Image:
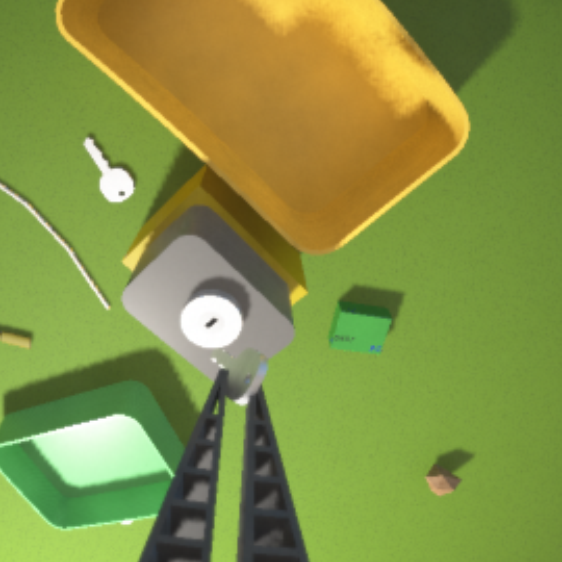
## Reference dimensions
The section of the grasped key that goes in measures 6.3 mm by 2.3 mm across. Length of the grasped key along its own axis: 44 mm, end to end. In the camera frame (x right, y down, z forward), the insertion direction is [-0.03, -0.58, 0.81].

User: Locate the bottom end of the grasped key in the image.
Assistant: (214, 352)
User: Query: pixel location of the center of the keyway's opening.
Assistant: (211, 322)
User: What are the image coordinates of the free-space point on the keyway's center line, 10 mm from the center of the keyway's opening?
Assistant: (209, 335)
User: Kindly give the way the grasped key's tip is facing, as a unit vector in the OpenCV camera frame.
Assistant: [-0.42, -0.24, 0.87]
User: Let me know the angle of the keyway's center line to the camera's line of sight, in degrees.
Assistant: 32 deg
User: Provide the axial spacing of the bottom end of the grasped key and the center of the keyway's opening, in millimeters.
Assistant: 18.7 mm
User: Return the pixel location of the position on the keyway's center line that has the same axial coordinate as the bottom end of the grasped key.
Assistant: (207, 346)
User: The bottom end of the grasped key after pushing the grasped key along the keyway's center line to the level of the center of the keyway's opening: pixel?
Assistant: (217, 328)
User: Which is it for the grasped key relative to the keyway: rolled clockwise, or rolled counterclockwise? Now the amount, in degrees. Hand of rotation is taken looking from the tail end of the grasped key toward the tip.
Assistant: Can't tell exactly from this view: probably between 10 deg clockwise and 31 deg counterclockwise. I'd look again from closer, or from another side.
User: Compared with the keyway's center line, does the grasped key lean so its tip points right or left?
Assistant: left
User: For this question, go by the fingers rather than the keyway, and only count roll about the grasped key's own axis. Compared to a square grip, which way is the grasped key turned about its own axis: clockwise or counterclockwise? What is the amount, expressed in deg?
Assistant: Hard to tell from this view: probably between 58 deg clockwise and 16 deg clockwise. I'd look again from closer, or from another side.
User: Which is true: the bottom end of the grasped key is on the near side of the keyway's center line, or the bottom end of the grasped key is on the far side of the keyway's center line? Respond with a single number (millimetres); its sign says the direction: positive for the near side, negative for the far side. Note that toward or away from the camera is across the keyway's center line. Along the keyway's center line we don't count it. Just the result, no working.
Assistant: -2.8
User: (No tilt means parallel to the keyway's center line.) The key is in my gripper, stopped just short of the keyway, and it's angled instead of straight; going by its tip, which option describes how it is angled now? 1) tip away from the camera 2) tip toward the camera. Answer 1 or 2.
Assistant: 1
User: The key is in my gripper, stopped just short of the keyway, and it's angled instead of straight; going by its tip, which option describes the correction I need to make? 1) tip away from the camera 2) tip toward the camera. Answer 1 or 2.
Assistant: 2
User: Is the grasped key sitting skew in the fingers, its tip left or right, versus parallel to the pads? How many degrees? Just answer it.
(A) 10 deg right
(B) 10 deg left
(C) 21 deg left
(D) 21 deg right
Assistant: C
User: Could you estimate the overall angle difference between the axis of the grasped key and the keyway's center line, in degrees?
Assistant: 30 deg
